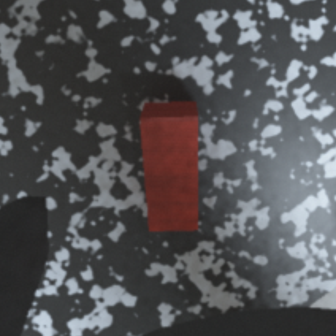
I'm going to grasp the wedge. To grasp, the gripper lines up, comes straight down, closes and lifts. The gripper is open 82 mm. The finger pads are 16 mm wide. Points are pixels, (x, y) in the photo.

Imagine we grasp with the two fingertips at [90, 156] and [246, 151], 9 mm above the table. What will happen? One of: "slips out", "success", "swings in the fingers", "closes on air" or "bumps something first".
success
